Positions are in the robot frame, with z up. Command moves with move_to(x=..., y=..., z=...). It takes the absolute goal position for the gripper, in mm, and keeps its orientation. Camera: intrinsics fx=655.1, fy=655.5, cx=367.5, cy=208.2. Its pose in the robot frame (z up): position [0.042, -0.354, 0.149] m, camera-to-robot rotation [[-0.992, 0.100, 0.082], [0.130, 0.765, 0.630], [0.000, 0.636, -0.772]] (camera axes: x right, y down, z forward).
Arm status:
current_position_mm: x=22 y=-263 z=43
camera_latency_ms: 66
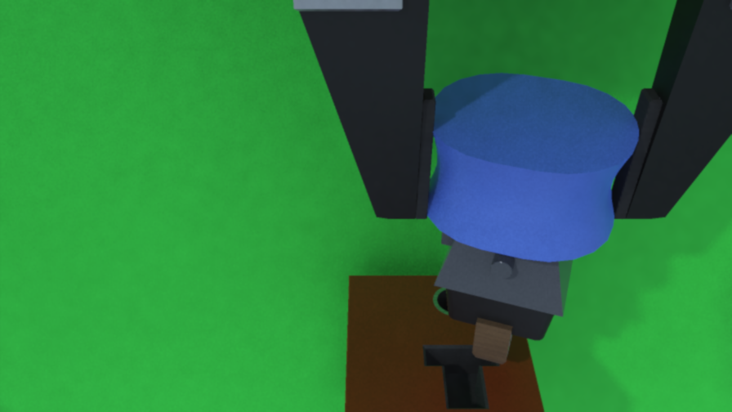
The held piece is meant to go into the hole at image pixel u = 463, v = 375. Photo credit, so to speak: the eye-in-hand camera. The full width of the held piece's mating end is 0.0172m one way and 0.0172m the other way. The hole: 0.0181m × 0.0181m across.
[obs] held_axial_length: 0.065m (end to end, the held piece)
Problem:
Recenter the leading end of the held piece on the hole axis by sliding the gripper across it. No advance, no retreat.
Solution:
move_to(x=30, y=-264, z=48)
